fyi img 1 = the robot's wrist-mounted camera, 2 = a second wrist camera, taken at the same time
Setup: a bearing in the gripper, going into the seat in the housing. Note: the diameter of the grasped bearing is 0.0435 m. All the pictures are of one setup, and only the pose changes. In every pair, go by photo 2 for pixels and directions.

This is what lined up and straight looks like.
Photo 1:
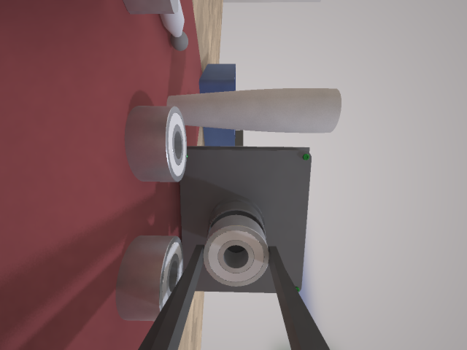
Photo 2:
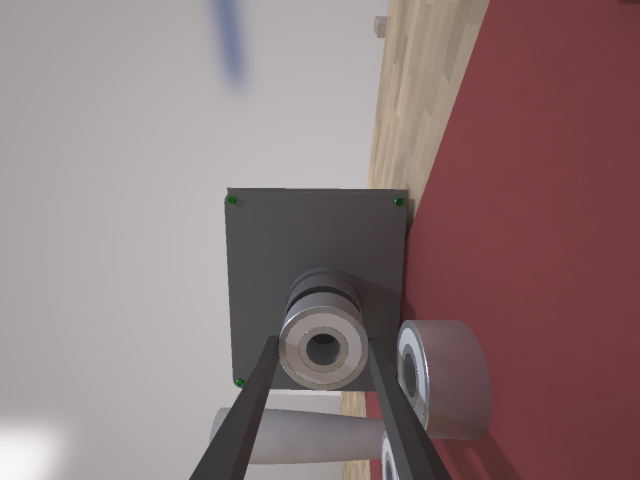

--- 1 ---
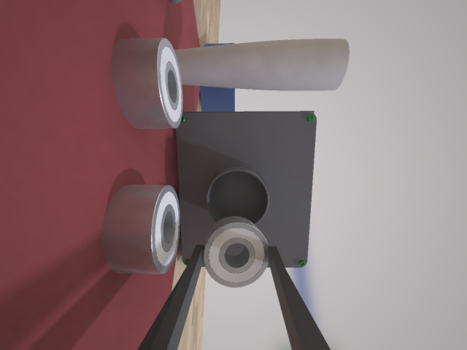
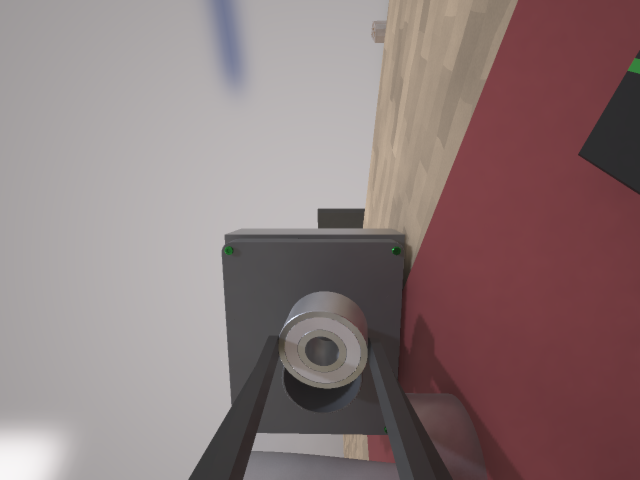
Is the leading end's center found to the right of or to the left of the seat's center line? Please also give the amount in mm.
right, 2.6 mm
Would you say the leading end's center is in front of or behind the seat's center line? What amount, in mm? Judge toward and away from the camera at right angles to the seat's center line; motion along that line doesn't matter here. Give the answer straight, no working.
in front, 33.0 mm
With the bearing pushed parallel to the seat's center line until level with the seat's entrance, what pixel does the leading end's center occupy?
(326,324)

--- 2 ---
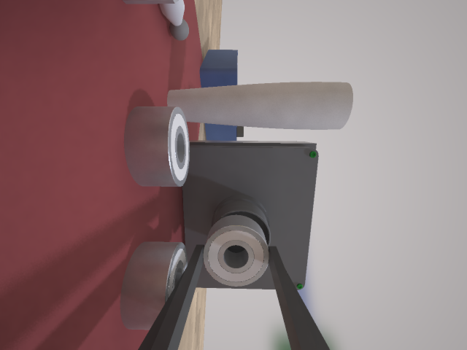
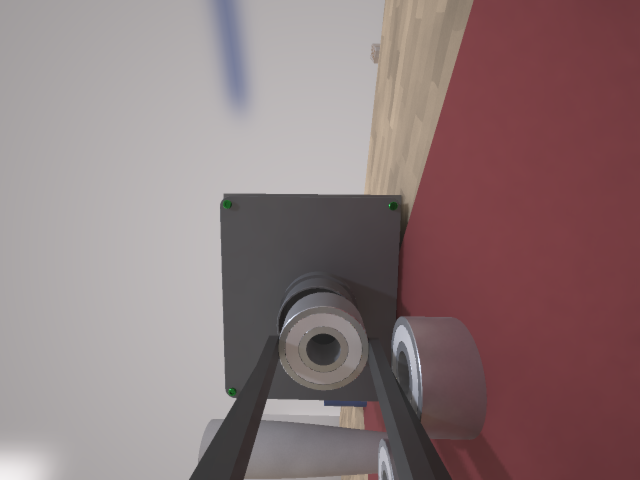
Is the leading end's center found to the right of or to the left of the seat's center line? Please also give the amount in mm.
right, 3.4 mm
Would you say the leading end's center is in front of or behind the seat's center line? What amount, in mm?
in front, 0.3 mm
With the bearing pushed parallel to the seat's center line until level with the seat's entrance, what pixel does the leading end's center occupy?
(323,326)

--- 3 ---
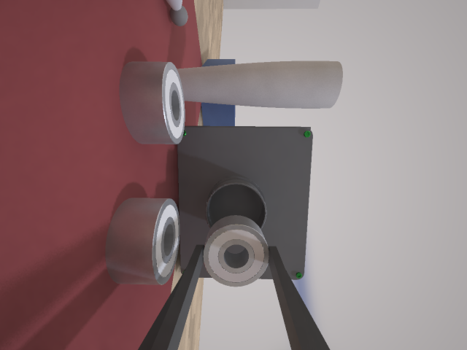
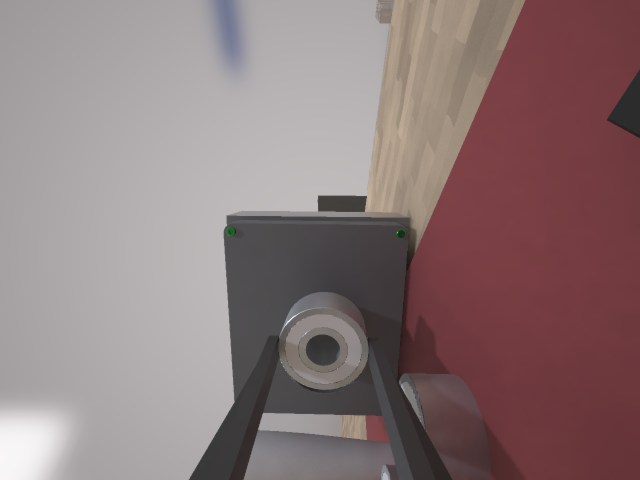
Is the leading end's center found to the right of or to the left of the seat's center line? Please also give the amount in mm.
right, 0.2 mm
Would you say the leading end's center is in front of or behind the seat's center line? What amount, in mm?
in front, 21.8 mm
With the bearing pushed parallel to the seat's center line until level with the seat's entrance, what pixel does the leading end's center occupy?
(324,325)
